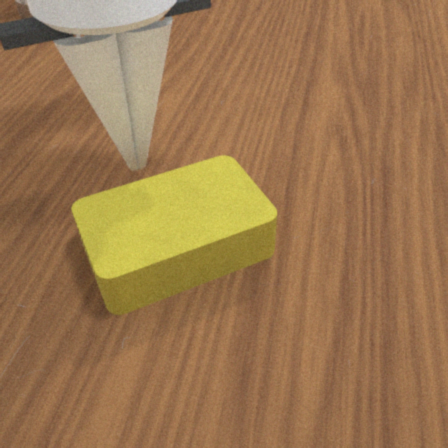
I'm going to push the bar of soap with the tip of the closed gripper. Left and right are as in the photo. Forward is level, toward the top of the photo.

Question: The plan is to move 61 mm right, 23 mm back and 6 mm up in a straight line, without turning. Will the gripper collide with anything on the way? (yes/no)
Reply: yes
